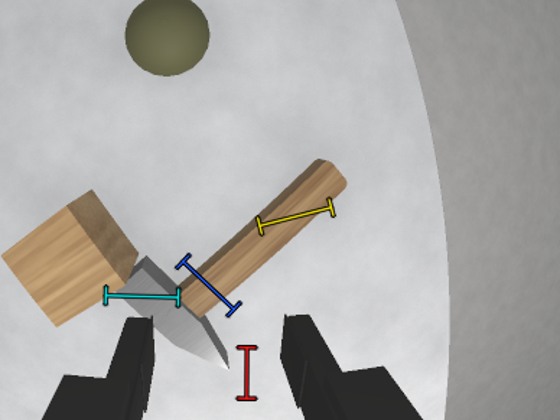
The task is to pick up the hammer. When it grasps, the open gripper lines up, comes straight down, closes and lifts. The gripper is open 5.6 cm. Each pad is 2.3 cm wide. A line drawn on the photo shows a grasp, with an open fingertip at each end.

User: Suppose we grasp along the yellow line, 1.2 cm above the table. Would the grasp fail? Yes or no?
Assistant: Yes
